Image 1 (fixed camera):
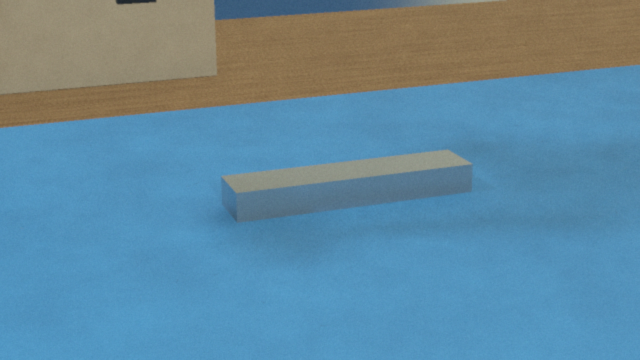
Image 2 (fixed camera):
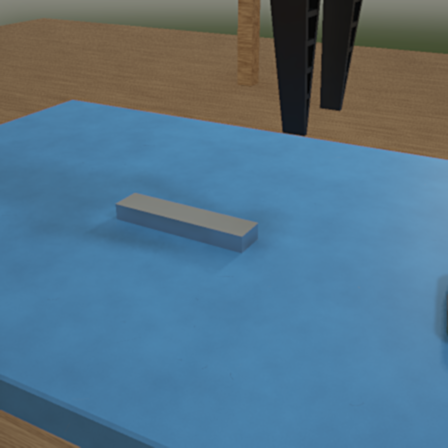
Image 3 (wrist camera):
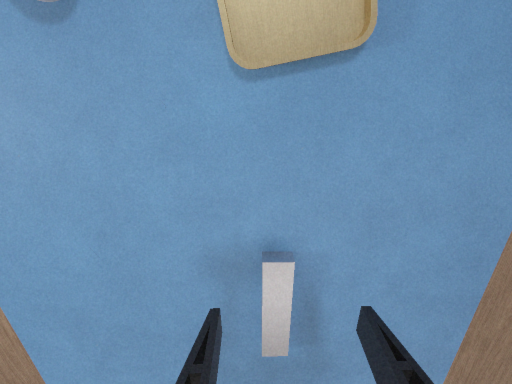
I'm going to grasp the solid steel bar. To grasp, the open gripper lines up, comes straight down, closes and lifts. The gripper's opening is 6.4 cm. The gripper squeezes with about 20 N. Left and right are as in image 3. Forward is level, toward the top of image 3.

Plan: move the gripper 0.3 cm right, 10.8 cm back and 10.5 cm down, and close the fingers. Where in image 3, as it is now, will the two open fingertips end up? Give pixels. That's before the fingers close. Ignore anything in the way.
[241, 306] and [305, 305]

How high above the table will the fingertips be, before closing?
0.7 cm

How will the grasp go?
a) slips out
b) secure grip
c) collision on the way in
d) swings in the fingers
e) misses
b

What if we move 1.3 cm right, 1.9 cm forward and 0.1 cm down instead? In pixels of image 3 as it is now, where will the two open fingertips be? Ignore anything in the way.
[248, 286] and [393, 284]

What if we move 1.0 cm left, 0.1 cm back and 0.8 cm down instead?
[203, 307] and [331, 305]
